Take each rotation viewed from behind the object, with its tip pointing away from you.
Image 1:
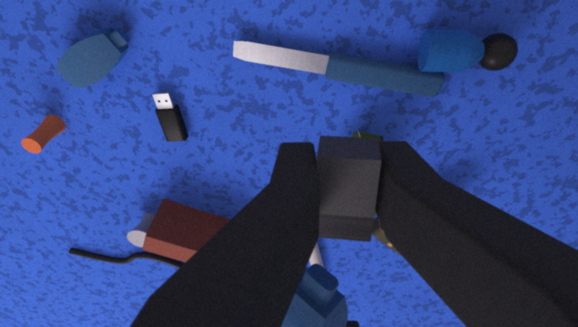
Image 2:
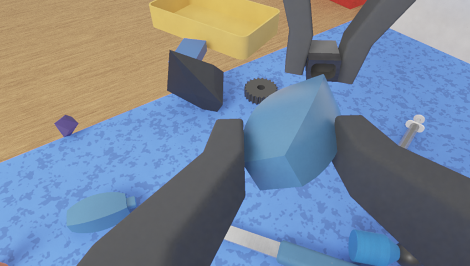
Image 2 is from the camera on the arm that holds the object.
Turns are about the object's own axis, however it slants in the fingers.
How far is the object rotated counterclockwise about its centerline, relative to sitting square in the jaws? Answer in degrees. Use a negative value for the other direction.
31
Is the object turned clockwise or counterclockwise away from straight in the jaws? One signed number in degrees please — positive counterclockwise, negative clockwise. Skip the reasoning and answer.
31
